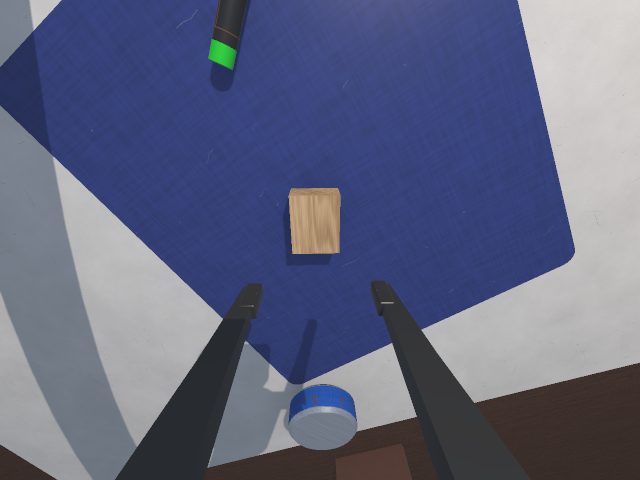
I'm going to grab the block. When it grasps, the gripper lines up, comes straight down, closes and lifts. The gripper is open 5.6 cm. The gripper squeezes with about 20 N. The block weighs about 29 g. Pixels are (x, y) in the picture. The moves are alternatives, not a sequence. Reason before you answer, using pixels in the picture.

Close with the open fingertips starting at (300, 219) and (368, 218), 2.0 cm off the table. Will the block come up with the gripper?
Way in: a finger hits the block at (299, 217).
Answer: No.

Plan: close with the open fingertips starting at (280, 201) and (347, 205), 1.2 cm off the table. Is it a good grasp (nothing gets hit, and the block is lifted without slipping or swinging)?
Way in: clear.
The fingers overlap it by 1.1 cm from their tips.
Width at the pads: 4.0 cm
Once gripped, the pads press on it about 5° from head-on.
Weight: about 29 g
Center of mass: (315, 220), 1.6 cm horizontally from the middle of where it's gripped
The pads can hold that.
Answer: Yes

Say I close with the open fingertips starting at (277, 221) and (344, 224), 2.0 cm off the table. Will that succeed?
Way in: clear.
The fingers overlap it by 0.4 cm from their tips.
Width at the pads: 4.0 cm
Once gripped, the pads press on it head-on.
Weight: about 29 g
Center of mass: (315, 220), 0.1 cm horizontally from the middle of where it's gripped
The pads can hold that.
Answer: Yes.

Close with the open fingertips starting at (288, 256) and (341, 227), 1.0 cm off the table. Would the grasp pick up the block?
Way in: clear.
The fingers overlap it by 1.4 cm from their tips.
They meet a corner or a slope.
That's too steep for friction to hold.
Answer: No

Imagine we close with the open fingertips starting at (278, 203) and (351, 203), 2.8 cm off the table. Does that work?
Way in: clear.
Between the pads: nothing. They close 0.5 cm short of it.
Answer: No

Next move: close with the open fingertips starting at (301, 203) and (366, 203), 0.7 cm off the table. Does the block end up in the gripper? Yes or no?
Way in: a finger hits the block at (299, 205).
Answer: No
